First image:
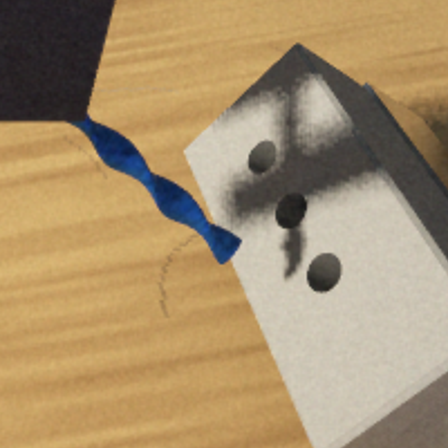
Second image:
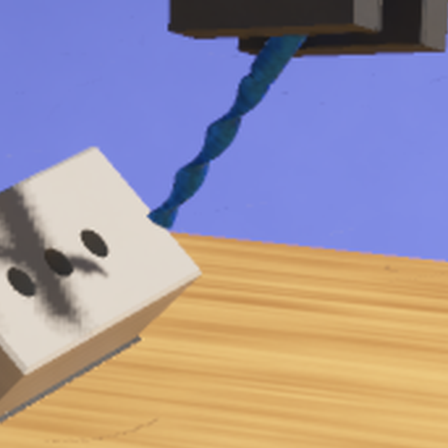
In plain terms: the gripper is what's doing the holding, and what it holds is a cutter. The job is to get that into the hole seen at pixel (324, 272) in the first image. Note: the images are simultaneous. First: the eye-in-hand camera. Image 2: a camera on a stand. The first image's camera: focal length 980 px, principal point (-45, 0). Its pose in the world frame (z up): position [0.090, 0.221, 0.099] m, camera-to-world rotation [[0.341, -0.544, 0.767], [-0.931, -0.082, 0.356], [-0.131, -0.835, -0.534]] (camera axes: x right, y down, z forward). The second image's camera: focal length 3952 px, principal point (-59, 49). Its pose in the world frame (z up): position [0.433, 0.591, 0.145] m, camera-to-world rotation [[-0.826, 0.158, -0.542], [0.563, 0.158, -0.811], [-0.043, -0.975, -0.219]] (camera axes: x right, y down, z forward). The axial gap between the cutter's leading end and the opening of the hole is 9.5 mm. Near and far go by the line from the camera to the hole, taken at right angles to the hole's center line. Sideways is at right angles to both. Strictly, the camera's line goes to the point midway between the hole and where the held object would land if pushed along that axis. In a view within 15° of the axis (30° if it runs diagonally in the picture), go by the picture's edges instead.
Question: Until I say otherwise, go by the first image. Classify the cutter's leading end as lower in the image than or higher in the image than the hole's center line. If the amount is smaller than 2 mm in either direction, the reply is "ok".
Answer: Lower
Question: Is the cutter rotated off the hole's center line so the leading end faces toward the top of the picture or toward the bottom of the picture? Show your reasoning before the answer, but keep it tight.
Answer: Leading end at (230, 251)
20 mm back along its center line: (93, 131)
If it were straight, that would be at (83, 173)
The difference has a component of 41.2 px toward the top of the picture
At about 10.45 px/mm, that's 41.2 / 10.45 = 3.9 mm
Its tail end leans asin(3.9 / 20) = 11° that way, so its leading end points toward the bottom of the picture
So: Down
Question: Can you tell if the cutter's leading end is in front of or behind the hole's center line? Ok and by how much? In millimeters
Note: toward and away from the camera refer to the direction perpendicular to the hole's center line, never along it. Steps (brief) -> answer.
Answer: The first image: leading end at (230, 251), hole at (324, 272)
The second image: leading end at (158, 221), hole at (94, 243)
Let g be the gap along the axis, d the offset away from the first image's camera, and s the offset downward in the first image
s ≈ 2.7 mm
In the first image it looks 8.6 mm out along the axis: 0.68 g + 0.73 d - 0.01 s = 8.6
In the second image it looks 7.2 mm out along the axis: 0.85 g - 0.49 d + 0.18 s = 7.2
Solving: g = 9.6 mm, d = 2.9 mm
So: 2.9 mm behind
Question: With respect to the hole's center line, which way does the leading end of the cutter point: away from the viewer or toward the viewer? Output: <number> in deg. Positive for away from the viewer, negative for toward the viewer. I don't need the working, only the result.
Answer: -8
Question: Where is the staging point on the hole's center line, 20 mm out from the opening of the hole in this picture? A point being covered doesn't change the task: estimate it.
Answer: (186, 196)
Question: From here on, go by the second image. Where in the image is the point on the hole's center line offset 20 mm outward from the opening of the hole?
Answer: (197, 140)
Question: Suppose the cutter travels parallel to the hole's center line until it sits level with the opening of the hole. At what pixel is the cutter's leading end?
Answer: (109, 269)
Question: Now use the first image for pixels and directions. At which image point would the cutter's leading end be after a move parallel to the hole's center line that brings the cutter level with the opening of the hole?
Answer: (293, 285)
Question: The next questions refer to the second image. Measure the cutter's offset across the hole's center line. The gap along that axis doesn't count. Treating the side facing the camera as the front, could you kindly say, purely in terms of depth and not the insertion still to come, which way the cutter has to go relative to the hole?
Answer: Toward the back
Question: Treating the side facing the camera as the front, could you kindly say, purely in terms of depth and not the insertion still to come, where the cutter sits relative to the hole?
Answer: In front of it
